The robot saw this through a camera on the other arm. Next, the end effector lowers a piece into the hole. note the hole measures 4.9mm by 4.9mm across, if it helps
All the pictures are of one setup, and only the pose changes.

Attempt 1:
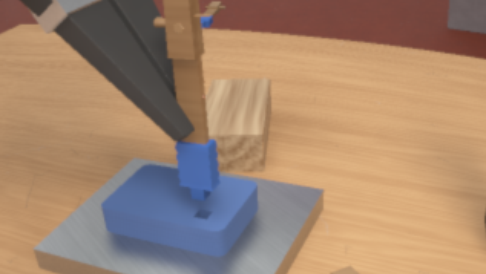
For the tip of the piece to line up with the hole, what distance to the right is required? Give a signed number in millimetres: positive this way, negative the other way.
0.0
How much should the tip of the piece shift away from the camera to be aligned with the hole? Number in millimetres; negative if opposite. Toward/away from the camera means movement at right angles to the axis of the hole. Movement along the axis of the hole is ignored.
0.0
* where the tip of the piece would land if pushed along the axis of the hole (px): (203, 214)
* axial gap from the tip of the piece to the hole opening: 7.0 mm

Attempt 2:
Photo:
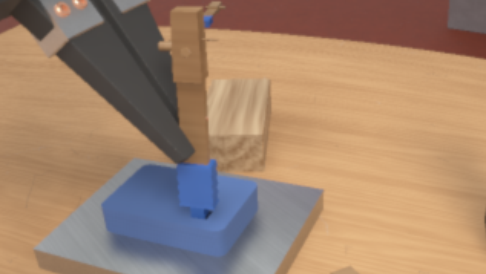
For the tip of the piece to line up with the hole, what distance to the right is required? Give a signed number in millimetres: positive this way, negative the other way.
1.1
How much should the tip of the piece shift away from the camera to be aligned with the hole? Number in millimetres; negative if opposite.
0.5
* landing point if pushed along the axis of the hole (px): (200, 215)
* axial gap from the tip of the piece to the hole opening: 0.2 mm

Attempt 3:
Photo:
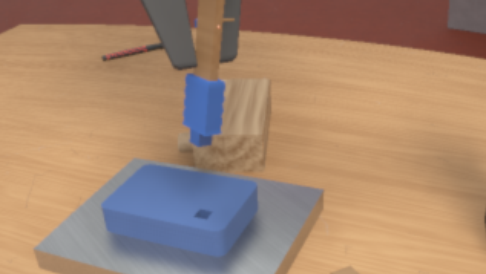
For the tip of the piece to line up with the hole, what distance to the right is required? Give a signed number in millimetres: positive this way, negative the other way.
-1.4
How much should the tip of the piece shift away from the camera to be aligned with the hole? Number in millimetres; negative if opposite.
8.4
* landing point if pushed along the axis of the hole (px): (209, 228)
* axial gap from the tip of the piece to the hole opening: 30.0 mm

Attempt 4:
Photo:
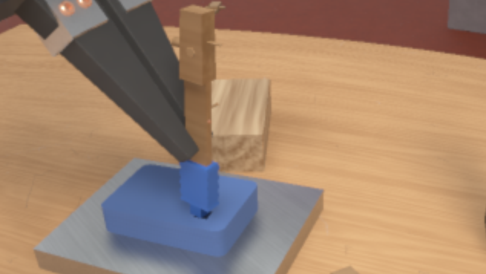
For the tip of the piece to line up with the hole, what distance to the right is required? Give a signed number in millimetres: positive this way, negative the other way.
1.1
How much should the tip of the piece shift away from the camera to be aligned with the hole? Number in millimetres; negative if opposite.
-0.4
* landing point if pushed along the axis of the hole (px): (200, 213)
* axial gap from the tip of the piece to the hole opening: 0.4 mm

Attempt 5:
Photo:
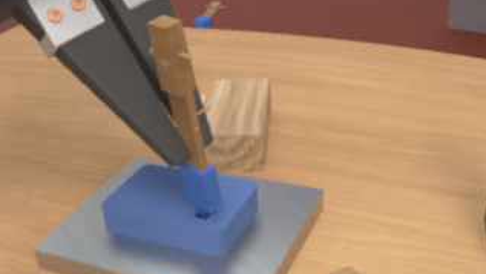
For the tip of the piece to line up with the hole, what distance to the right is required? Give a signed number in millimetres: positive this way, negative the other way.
-1.4
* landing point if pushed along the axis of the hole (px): (207, 213)
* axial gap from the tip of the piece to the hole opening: 0.6 mm

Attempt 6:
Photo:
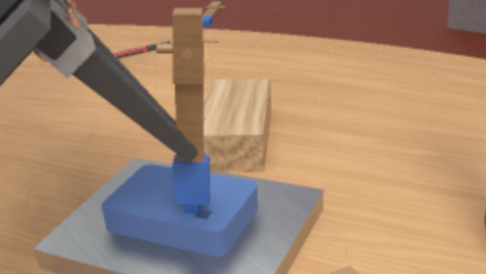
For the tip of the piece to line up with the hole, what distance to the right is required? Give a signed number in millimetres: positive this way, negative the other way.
3.4
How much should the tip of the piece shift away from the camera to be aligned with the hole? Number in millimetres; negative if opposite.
-2.6
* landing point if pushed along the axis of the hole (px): (192, 211)
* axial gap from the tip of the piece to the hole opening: 0.5 mm

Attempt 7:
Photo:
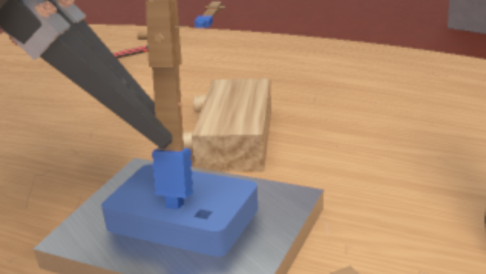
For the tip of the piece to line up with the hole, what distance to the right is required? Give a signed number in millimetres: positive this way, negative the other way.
8.9
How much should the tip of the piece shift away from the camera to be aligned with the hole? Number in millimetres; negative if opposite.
-6.1
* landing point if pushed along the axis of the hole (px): (175, 207)
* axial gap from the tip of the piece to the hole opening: 0.6 mm

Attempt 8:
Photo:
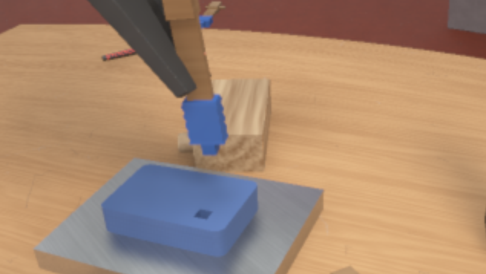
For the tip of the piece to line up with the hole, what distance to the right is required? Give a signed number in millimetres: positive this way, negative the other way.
-4.7
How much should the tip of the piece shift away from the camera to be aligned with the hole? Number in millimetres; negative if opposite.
-9.4
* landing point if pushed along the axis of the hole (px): (215, 197)
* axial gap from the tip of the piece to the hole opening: 17.8 mm
